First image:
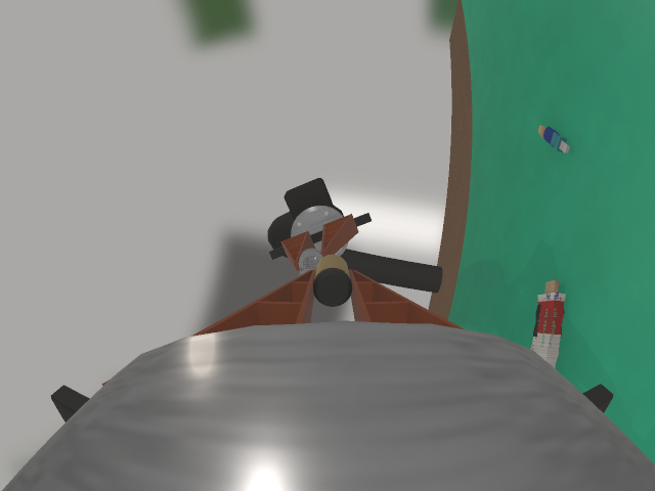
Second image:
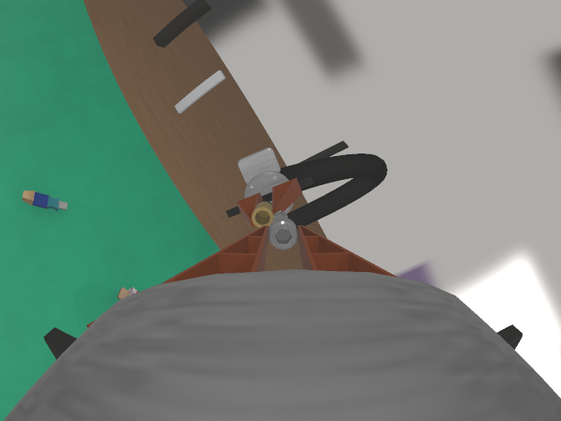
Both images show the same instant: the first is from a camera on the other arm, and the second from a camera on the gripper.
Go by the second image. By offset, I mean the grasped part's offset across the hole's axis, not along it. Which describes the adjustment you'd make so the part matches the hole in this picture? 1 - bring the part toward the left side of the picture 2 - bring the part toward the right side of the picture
1

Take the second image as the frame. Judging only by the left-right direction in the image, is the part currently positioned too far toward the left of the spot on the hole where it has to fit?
No

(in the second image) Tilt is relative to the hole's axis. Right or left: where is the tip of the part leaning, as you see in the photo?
left

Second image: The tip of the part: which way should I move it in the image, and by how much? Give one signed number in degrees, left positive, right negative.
-2°
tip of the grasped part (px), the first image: [308, 278]
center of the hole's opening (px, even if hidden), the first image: [332, 269]
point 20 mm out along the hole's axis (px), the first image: [332, 261]
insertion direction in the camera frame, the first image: [-0.01, 0.18, -0.98]
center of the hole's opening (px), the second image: [262, 217]
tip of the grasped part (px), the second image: [280, 217]
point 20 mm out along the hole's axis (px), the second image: [260, 224]
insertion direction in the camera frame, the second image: [-0.01, -0.21, 0.98]
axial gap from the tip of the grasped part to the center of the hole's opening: 0.3 mm
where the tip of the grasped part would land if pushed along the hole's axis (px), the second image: [280, 217]
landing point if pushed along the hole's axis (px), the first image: [308, 278]

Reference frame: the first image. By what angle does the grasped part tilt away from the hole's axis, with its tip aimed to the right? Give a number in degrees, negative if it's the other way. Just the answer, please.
1

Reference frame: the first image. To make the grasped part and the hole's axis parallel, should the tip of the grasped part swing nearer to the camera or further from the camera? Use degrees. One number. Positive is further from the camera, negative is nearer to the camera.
1
